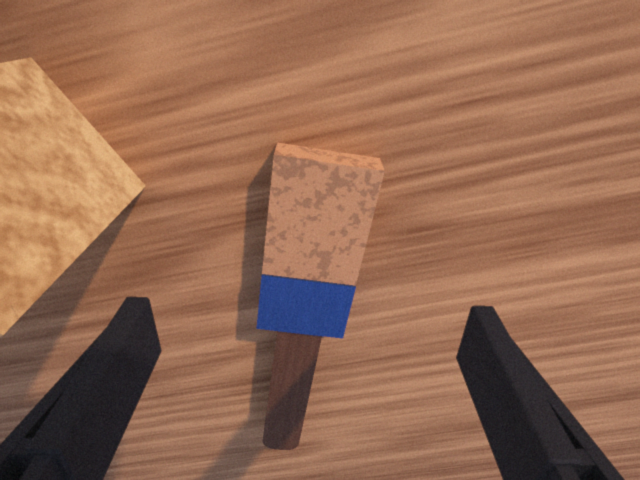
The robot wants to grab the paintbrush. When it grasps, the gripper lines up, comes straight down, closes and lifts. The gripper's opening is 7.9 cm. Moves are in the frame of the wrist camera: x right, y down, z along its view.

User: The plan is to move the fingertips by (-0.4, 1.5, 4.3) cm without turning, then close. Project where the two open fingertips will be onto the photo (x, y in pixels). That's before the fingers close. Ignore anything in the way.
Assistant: (193, 341) and (409, 347)

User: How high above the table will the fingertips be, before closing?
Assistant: 2.4 cm

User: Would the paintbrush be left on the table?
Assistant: Yes.

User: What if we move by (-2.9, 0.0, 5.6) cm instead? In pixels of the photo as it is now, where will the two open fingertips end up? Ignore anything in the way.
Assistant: (142, 294) and (340, 300)

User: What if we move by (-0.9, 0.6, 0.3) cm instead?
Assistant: (125, 344) and (423, 351)

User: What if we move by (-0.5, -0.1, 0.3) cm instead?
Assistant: (141, 318) and (437, 325)
